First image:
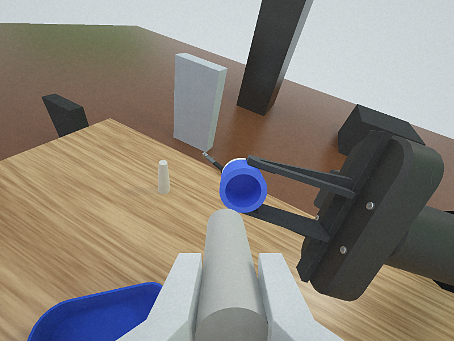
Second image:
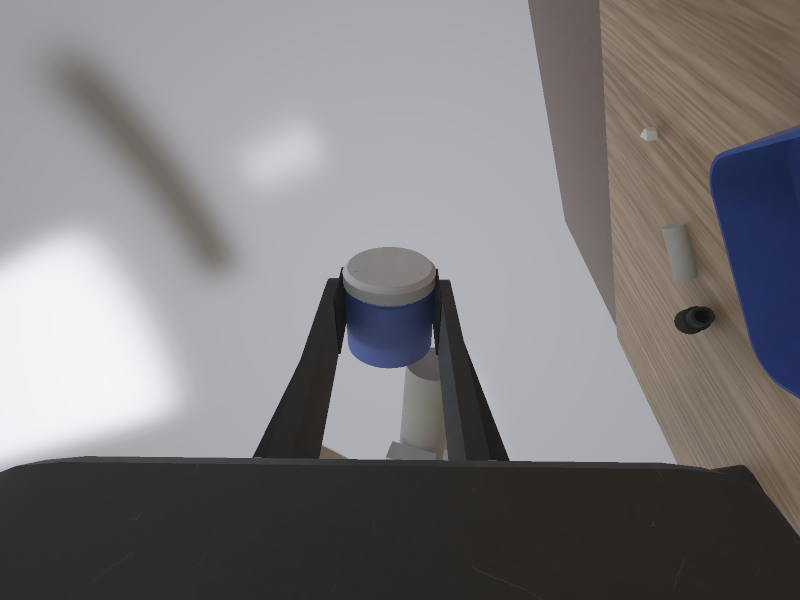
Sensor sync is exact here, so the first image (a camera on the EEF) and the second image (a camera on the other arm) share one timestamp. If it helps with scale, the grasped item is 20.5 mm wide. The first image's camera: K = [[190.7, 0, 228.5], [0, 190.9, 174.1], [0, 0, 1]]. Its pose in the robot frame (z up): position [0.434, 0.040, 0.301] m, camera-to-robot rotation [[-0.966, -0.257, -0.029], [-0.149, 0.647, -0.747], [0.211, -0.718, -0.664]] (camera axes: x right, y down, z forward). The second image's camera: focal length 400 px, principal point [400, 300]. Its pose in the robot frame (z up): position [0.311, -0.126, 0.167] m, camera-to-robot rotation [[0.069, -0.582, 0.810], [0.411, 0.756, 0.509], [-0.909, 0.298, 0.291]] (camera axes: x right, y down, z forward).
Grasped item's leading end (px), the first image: [225, 225]
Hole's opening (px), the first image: [243, 191]
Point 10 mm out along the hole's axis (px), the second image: [389, 360]
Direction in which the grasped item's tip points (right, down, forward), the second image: [0.06, -0.86, -0.51]
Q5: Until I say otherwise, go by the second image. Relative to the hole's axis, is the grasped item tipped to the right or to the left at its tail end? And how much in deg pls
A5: 2° left
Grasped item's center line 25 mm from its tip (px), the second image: [426, 408]
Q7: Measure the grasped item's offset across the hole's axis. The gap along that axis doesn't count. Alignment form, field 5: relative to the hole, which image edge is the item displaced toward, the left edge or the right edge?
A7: Right edge
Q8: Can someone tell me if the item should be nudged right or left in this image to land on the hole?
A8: It should be nudged left.
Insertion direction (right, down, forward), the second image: [0.01, -0.84, -0.55]
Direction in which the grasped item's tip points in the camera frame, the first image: [-0.05, -0.27, 0.96]
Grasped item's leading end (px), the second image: [432, 363]
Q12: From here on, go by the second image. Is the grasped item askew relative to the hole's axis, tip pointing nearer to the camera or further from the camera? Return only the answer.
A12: Further
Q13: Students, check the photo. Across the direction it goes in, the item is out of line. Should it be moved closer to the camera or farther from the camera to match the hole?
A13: Closer
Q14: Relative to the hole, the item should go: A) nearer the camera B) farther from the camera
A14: A
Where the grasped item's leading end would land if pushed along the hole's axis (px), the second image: [434, 330]
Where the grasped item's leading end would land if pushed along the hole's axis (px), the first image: [226, 211]
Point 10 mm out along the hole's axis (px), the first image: [244, 198]
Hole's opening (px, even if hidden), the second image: [389, 339]
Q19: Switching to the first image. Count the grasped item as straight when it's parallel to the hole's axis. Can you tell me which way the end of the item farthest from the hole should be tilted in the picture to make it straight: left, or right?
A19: Left
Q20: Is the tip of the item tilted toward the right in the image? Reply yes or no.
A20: no
